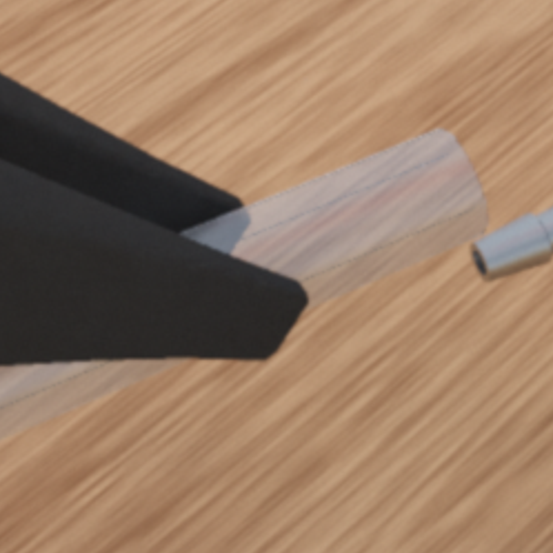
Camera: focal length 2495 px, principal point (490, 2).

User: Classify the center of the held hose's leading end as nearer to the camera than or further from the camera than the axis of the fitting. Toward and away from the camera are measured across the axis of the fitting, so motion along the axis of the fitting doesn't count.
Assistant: nearer
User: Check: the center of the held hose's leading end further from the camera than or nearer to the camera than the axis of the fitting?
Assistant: nearer
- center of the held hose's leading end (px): (462, 181)
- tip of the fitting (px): (479, 262)
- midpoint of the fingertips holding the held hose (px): (259, 279)
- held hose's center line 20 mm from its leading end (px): (269, 261)
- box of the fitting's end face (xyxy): [469, 242, 489, 282]
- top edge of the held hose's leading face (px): (439, 128)
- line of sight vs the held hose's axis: 72°
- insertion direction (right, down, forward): [0.88, -0.34, 0.34]
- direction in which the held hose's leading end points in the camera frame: [0.88, -0.34, 0.34]
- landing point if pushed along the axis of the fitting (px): (471, 177)
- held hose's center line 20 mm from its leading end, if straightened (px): (269, 260)
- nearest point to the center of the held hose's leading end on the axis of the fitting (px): (469, 266)
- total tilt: 0°
